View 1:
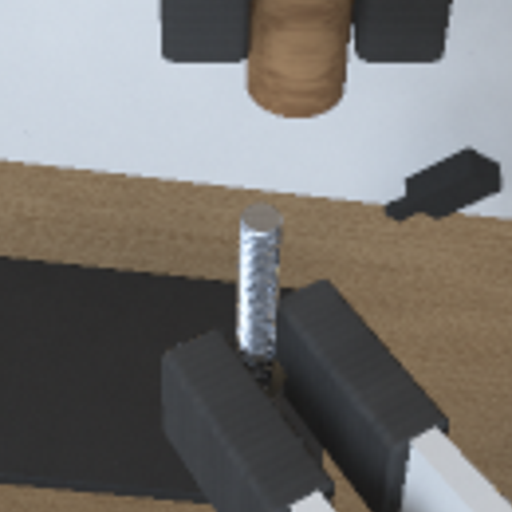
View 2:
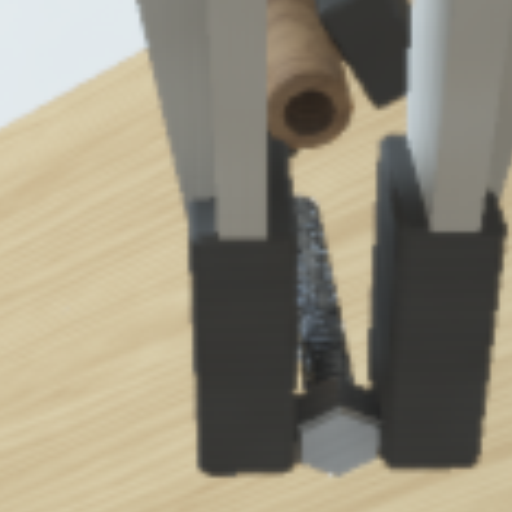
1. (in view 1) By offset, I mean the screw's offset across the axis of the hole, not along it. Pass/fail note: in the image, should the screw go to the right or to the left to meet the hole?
To the right

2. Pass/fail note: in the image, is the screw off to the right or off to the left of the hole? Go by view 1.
Off to the left

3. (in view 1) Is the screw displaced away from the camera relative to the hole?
No

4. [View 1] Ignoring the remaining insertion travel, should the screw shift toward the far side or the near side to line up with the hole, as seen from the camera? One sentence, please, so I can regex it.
It should shift toward the far side.

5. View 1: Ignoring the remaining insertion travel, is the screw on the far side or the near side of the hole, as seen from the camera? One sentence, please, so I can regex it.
It is on the near side.
